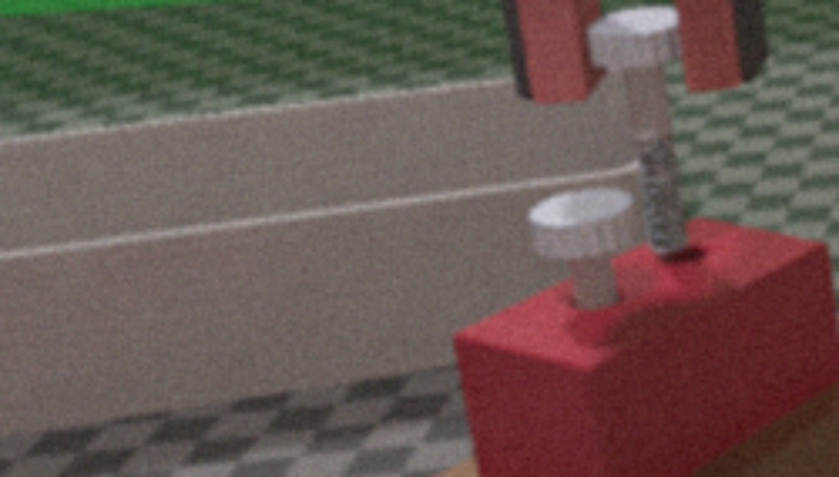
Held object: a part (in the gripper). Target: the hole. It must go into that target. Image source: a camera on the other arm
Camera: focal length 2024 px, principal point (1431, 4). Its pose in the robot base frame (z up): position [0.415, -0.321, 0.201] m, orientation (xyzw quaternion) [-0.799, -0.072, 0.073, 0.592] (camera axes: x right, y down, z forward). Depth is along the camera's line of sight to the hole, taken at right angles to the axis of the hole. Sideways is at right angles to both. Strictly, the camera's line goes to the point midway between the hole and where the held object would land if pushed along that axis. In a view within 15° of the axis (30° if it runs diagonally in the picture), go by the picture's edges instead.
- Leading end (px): (669, 245)
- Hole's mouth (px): (686, 253)
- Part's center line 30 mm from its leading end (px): (642, 63)
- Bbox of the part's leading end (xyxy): [649, 238, 688, 252]
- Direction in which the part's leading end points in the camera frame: [0.03, 0.96, 0.29]
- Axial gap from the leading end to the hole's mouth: 1.5 mm
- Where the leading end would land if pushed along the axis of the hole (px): (670, 254)
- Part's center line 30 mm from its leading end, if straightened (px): (642, 64)

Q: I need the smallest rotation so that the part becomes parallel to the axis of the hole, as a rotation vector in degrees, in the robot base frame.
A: [0, 0, 0]

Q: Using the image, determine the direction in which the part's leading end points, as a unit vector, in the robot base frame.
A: [0.00, 0.00, -1.00]

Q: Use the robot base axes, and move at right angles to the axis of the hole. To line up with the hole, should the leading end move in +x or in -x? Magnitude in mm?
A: +x, 2.4 mm
